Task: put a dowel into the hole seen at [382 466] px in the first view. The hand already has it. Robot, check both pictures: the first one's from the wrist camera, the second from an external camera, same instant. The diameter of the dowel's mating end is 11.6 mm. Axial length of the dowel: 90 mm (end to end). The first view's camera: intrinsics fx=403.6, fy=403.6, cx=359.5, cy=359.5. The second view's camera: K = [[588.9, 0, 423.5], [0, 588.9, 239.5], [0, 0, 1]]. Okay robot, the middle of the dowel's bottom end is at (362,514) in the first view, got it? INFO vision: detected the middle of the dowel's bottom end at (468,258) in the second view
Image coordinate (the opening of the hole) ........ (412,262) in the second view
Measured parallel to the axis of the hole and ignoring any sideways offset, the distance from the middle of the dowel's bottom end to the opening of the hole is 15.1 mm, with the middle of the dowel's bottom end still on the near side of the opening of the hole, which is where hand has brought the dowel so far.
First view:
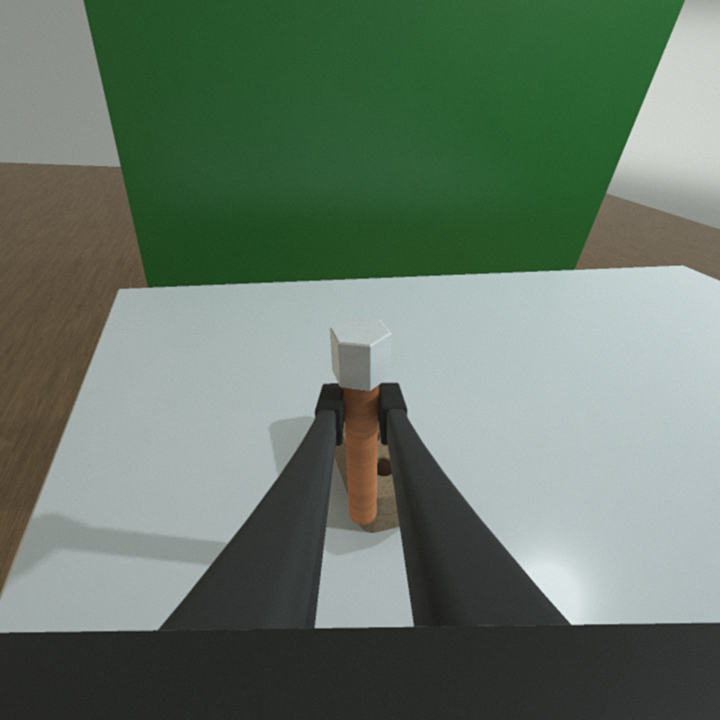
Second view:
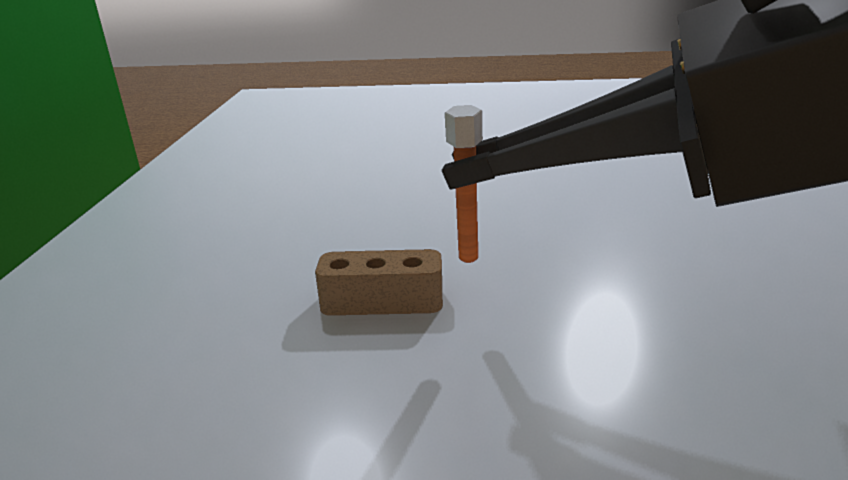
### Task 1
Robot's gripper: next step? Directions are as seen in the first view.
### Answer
Swing the dowel's upper end 6 deg right, pivoting on its tip. Move the dowel 5.6 mm right and 41.4 mm to the far side. Then guide it straight in.
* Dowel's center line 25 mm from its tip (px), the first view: (362,474)
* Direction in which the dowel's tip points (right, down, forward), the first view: [0.01, 0.83, 0.56]
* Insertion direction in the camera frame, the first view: [-0.09, 0.82, 0.56]
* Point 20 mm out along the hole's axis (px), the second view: (410,233)
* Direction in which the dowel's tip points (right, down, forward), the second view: [0.07, 0.84, 0.54]
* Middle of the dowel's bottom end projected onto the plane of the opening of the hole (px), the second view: (468,280)
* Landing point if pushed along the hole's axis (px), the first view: (359,534)
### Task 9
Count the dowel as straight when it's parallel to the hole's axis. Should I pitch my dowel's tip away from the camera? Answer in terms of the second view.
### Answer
No.
